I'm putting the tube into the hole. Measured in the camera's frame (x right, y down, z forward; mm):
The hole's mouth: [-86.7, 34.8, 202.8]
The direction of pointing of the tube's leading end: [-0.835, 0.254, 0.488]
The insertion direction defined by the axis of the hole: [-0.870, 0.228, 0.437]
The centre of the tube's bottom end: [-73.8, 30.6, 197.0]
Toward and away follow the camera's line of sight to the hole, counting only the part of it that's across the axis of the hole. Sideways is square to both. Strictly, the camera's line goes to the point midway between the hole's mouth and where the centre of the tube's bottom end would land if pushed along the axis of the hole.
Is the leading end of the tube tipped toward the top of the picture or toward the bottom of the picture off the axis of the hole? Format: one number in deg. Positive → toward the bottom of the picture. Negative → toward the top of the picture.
+2
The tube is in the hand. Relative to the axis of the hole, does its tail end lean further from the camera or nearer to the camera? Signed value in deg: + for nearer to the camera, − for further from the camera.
+3
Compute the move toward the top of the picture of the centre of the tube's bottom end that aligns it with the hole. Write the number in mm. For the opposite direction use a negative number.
-1
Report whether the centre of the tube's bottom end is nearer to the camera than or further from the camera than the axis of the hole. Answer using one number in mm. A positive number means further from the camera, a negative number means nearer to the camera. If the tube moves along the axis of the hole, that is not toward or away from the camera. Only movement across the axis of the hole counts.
+1
